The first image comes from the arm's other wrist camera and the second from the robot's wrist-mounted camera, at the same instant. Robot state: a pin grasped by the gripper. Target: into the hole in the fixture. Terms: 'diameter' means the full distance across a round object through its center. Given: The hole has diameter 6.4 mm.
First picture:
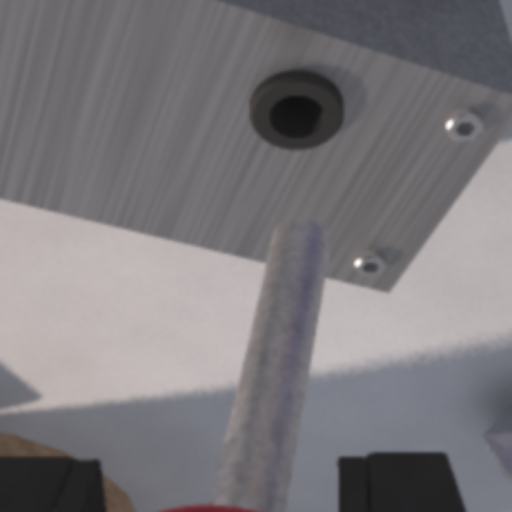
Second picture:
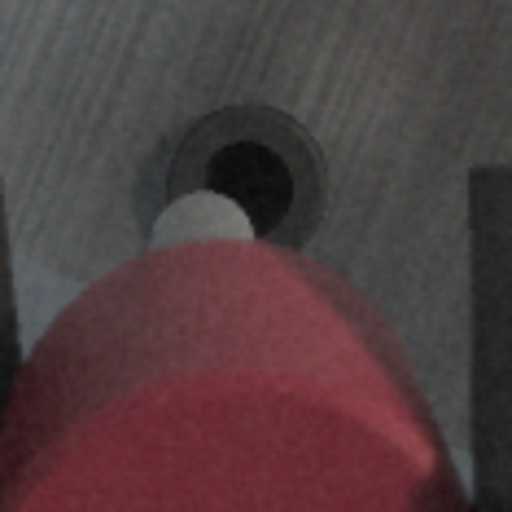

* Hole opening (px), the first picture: (296, 117)
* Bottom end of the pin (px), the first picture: (302, 239)
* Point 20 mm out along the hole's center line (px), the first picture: (300, 248)
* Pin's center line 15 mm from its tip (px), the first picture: (277, 360)
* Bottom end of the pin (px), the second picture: (202, 245)
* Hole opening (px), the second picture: (245, 190)
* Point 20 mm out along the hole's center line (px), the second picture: (200, 266)
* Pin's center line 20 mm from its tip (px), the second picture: (209, 351)
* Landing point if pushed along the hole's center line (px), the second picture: (242, 178)
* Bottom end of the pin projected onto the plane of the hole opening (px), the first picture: (298, 122)
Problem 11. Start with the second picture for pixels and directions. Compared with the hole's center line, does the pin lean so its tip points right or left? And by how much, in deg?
10 degrees left
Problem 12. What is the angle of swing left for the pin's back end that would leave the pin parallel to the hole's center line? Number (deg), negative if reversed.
10
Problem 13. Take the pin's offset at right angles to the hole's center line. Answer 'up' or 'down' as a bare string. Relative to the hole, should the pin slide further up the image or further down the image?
down
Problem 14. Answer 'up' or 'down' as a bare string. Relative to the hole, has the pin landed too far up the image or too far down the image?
up
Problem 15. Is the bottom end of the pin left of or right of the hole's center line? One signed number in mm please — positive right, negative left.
-0.2
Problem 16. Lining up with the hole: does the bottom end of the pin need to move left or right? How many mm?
0.2 mm right
